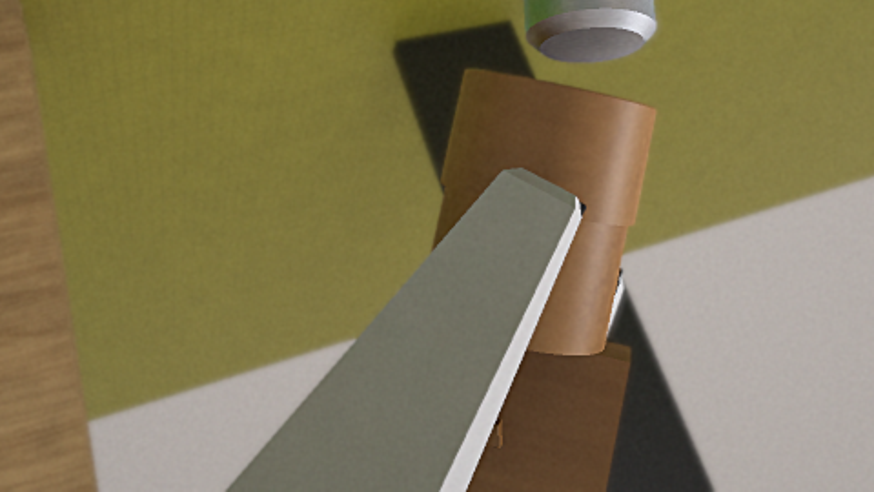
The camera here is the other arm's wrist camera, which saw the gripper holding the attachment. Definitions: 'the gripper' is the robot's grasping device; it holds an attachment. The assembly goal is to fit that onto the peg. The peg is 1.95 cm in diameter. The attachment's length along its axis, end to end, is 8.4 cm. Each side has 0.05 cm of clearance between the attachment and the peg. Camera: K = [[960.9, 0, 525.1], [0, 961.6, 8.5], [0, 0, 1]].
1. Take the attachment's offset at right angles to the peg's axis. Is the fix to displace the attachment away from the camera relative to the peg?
No
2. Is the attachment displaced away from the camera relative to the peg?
Yes
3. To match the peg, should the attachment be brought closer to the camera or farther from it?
Closer
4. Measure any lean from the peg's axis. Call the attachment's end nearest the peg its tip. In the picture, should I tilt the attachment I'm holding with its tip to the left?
Yes
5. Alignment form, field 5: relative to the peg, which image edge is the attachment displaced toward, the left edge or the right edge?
Left edge
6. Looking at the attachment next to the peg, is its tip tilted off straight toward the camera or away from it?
Its tip is tilted off toward the camera.
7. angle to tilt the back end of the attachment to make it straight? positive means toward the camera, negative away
+14°
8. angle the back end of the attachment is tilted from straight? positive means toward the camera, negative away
-14°
